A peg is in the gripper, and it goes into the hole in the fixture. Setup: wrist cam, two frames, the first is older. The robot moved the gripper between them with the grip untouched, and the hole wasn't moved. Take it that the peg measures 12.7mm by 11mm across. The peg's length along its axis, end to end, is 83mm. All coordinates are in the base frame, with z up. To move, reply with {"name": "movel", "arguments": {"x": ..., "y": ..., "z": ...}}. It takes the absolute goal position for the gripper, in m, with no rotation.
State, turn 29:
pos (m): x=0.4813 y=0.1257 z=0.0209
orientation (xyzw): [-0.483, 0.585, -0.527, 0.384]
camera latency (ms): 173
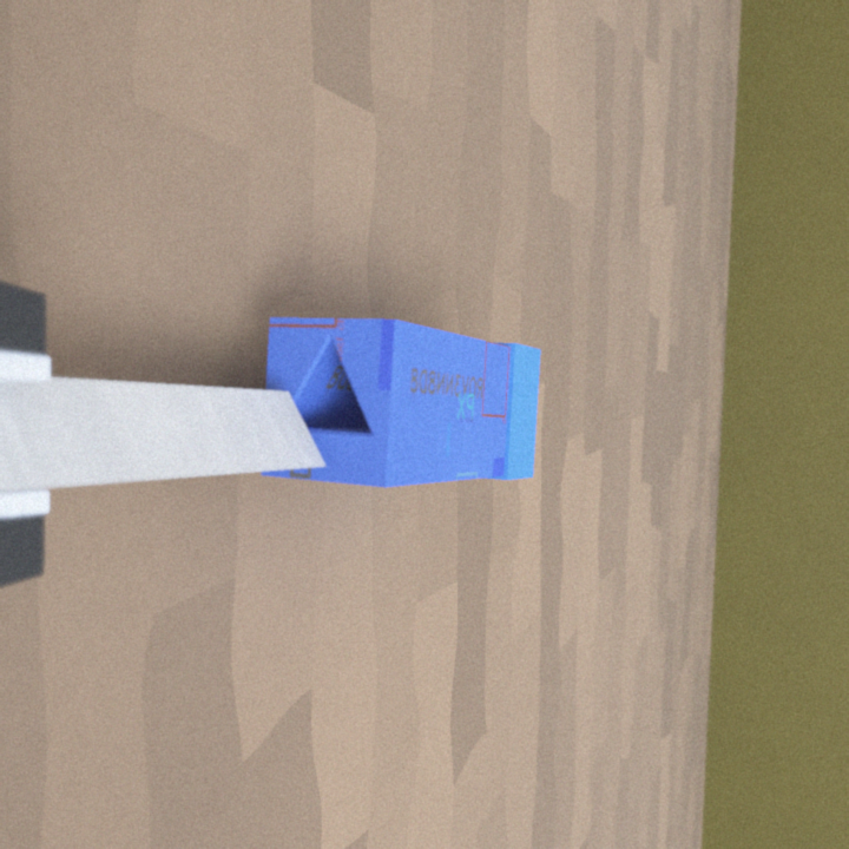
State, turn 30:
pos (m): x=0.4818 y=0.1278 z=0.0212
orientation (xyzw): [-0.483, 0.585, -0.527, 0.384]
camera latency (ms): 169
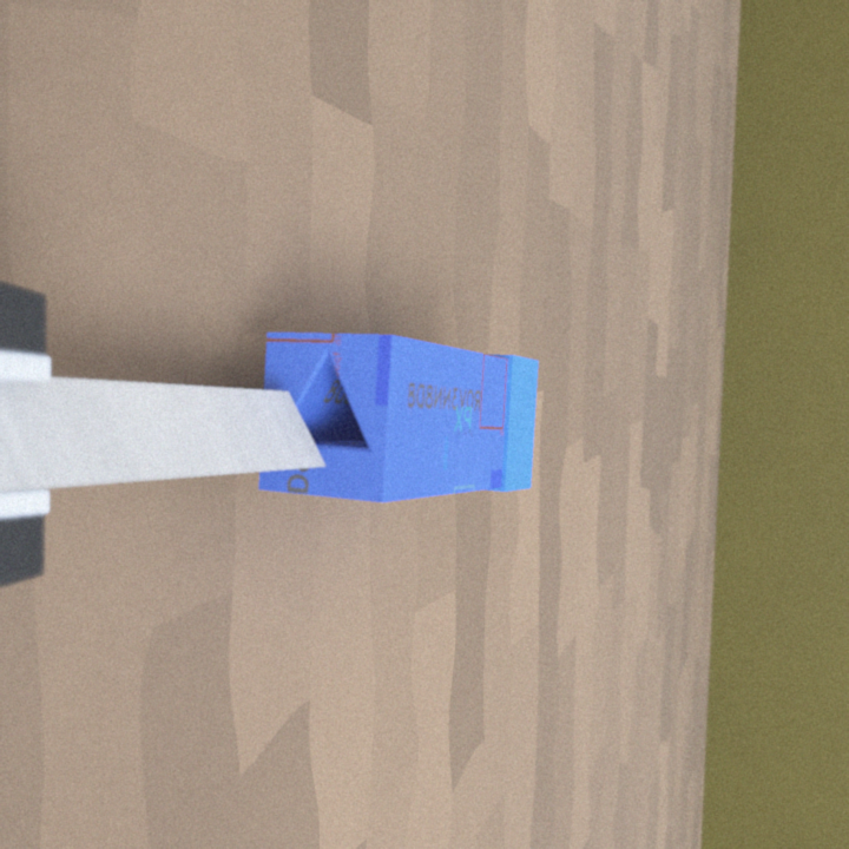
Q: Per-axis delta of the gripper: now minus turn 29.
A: x=0.0005 y=0.0021 z=0.0003
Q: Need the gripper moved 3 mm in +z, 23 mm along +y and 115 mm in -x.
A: {"name": "movel", "arguments": {"x": 0.3668, "y": 0.1508, "z": 0.0242}}
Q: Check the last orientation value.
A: [-0.483, 0.585, -0.527, 0.384]
